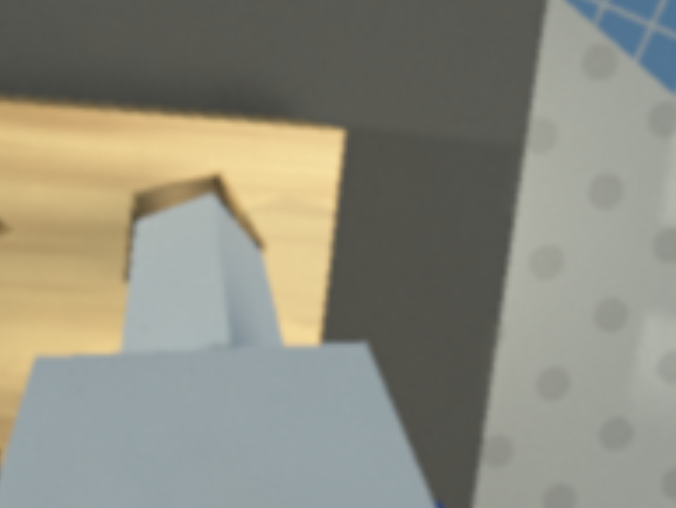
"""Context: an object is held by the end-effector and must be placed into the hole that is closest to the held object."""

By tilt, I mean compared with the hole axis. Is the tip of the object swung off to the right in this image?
Yes.

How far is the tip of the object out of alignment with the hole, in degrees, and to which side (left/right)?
6 degrees, right

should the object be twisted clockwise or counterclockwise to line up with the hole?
clockwise

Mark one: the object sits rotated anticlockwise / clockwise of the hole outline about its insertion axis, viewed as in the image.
anticlockwise

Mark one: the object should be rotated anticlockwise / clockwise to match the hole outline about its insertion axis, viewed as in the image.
clockwise

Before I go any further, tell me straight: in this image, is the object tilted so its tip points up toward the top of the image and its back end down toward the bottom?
Yes
